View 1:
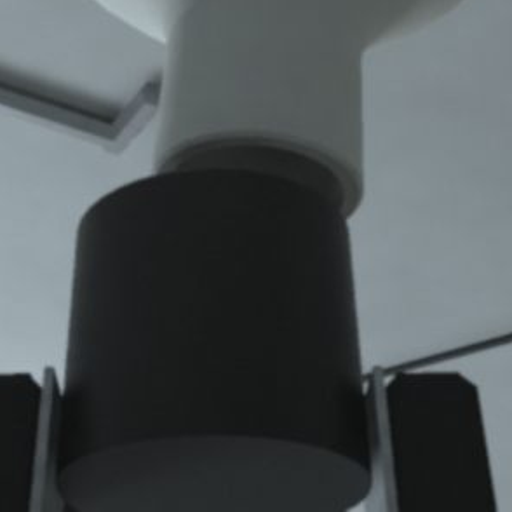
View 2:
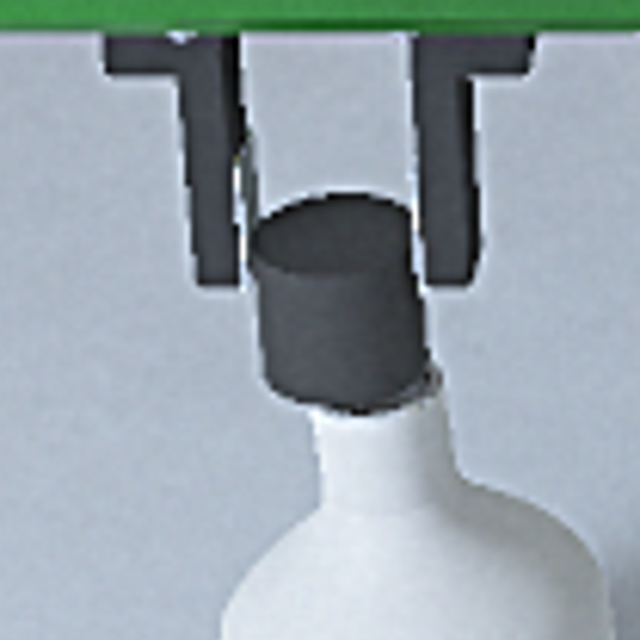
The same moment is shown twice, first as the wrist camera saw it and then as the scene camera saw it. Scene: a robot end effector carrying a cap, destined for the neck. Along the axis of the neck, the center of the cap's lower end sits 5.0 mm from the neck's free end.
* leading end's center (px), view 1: (213, 238)
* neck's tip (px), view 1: (255, 193)
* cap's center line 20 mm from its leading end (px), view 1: (213, 440)
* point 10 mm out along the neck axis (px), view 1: (251, 283)
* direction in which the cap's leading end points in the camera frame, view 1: [0.00, -0.76, 0.65]
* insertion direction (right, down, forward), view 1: [0.07, -0.76, 0.64]
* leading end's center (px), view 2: (346, 364)
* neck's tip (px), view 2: (375, 385)
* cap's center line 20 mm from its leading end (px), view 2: (337, 257)
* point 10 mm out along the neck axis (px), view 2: (367, 332)
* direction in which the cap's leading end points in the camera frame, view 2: [0.01, 0.92, 0.39]
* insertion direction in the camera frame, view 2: [0.09, 0.92, 0.39]
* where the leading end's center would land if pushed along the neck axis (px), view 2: (350, 390)
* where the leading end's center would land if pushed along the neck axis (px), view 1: (216, 195)
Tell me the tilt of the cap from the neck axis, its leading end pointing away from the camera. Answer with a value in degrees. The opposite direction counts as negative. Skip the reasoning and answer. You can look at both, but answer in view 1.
0
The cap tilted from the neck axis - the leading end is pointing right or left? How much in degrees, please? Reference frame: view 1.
left, 4 deg
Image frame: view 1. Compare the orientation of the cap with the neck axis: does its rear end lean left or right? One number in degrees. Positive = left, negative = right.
-4
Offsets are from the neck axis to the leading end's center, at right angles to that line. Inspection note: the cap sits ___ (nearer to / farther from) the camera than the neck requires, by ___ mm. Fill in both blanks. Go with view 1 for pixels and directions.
Farther from, 1.1 mm
